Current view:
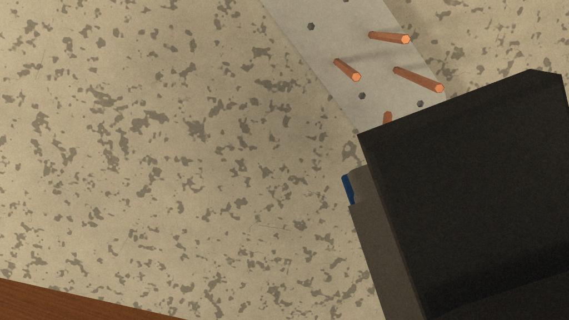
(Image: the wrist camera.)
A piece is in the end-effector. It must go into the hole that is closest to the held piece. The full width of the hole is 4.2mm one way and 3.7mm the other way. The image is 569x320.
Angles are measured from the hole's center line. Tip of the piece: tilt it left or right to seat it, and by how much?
Left by 12.7°
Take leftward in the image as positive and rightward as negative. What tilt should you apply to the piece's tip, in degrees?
12.7°
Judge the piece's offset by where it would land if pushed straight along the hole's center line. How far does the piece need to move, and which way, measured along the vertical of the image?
2 mm toward the top
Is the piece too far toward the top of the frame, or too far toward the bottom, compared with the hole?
Too far toward the bottom
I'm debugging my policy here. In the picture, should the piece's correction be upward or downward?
Upward
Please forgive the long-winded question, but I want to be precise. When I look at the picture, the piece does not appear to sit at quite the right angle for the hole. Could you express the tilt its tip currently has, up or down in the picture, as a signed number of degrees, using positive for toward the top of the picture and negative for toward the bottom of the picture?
+14.9°
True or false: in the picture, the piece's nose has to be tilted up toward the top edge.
False
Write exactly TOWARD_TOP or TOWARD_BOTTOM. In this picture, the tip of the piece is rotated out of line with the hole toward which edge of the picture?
TOWARD_TOP
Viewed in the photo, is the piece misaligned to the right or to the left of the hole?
Right
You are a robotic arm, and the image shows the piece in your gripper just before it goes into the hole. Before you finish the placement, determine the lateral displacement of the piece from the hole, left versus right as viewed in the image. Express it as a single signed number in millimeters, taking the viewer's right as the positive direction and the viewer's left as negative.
+6 mm
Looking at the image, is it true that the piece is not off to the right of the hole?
No
